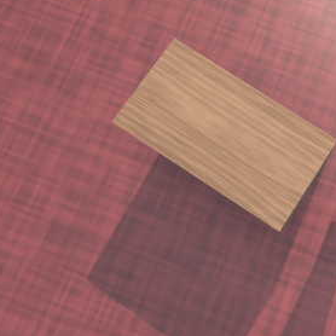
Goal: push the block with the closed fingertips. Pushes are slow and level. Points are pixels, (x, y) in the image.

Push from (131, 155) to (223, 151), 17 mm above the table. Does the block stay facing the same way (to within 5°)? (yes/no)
no
